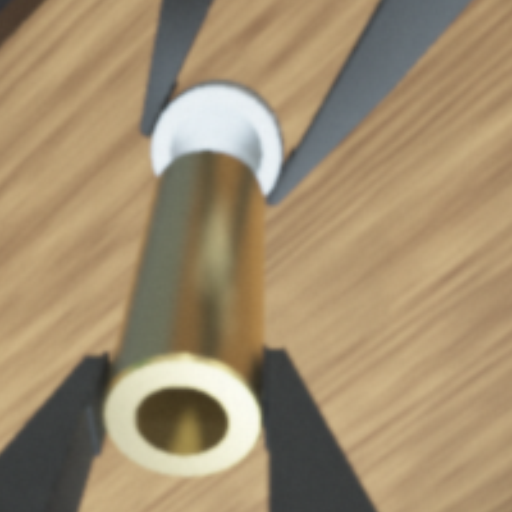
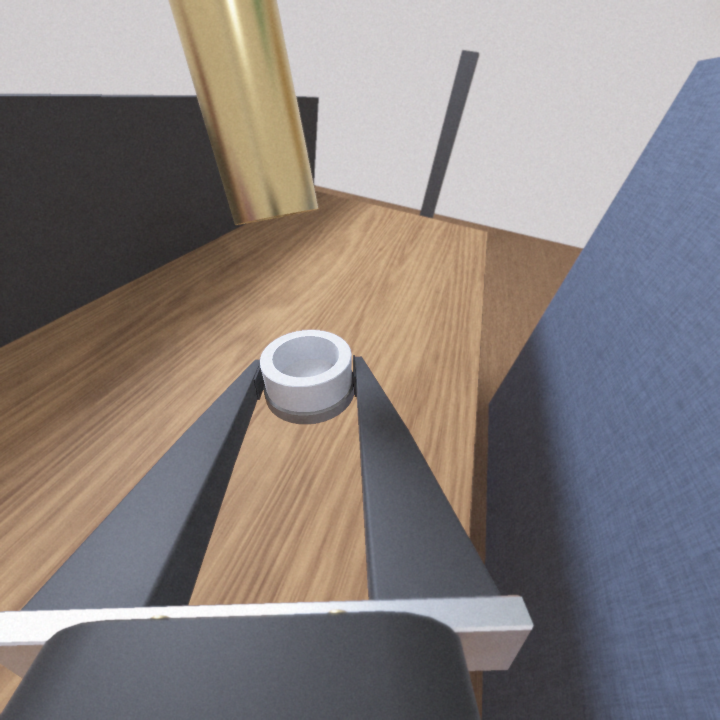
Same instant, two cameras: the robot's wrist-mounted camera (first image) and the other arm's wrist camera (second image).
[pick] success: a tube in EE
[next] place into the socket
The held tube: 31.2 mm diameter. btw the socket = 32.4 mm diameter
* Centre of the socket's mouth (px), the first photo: (216, 154)
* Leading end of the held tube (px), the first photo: (209, 201)
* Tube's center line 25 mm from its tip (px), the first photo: (203, 248)
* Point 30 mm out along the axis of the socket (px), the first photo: (209, 166)
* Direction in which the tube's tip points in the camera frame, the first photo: [-0.01, -0.62, 0.79]
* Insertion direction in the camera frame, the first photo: [0.00, -0.35, 0.94]
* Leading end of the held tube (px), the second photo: (277, 216)
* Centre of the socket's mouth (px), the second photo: (305, 355)
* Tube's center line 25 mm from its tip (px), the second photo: (257, 138)
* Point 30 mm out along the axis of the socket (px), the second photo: (298, 299)
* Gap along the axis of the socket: 62.9 mm
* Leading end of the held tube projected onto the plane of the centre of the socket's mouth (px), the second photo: (297, 350)
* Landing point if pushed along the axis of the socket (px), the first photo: (222, 169)
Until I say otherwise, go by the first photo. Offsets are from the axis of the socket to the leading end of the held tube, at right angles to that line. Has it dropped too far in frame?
Yes
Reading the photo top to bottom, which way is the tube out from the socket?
Toward the bottom
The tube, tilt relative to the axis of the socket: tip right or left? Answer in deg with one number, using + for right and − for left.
0
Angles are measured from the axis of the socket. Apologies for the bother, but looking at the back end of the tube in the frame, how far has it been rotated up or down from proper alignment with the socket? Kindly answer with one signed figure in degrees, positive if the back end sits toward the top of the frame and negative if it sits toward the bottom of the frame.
-17°
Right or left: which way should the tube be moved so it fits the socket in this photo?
left
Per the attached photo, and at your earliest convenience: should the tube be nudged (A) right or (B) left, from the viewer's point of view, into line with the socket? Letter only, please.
B
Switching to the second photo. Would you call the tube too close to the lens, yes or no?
No
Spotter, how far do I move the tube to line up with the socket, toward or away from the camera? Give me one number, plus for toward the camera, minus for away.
+4.3 mm
